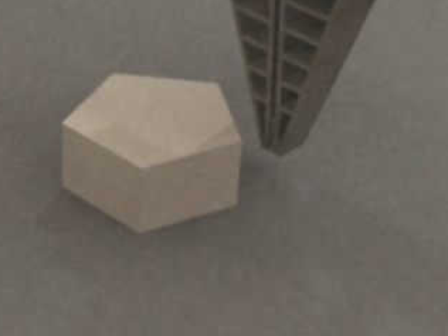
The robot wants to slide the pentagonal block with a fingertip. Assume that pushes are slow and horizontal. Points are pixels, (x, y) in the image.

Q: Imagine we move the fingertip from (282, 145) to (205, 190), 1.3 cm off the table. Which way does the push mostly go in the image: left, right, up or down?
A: left

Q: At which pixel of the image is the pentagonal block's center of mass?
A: (153, 148)

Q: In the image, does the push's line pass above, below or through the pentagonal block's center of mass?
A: Below it

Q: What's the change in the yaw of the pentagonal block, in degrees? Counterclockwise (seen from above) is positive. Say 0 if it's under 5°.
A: -35
